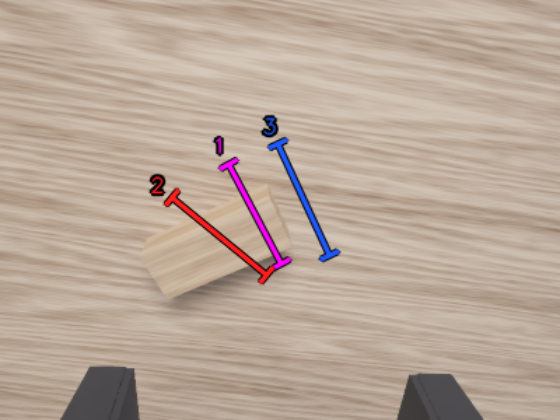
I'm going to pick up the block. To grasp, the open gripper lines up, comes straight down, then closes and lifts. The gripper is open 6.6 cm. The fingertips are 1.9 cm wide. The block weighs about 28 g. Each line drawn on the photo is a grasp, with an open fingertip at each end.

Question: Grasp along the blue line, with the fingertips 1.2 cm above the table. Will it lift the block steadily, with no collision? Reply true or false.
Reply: false
